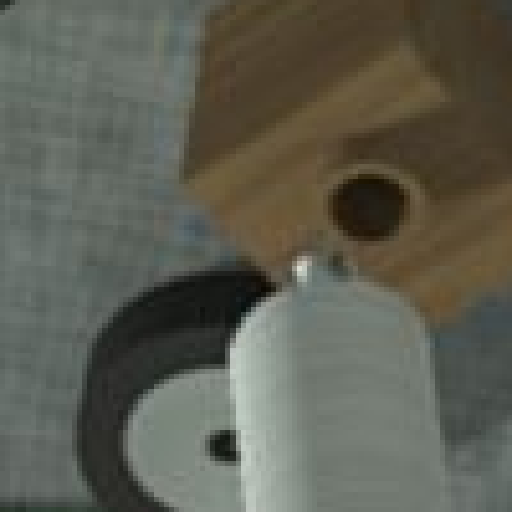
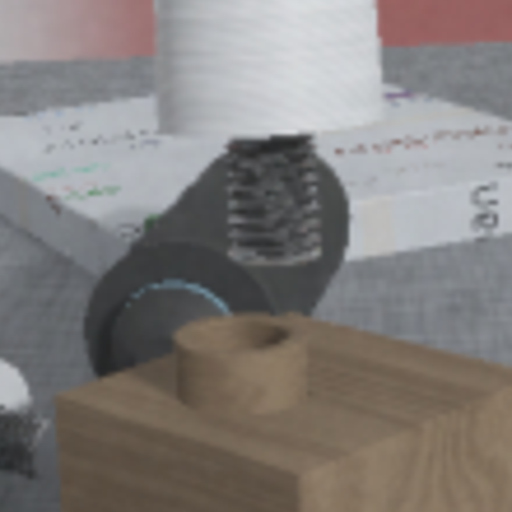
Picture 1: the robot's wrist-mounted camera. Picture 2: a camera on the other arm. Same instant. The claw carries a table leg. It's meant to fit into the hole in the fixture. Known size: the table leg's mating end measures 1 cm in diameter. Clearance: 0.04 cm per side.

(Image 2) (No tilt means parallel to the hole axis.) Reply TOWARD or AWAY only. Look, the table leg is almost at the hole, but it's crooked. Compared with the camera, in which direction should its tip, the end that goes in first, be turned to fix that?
AWAY
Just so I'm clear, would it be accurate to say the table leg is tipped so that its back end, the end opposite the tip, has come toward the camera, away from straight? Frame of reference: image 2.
No
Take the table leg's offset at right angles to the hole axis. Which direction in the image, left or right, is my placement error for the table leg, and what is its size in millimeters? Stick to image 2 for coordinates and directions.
Right, 4.1 mm
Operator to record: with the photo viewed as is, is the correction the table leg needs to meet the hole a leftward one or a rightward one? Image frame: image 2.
Leftward
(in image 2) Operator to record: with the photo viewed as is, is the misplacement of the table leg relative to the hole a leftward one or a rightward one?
Rightward
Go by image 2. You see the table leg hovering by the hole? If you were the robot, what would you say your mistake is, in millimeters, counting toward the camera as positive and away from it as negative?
+5.6 mm
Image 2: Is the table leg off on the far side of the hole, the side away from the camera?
No
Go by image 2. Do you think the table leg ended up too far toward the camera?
Yes
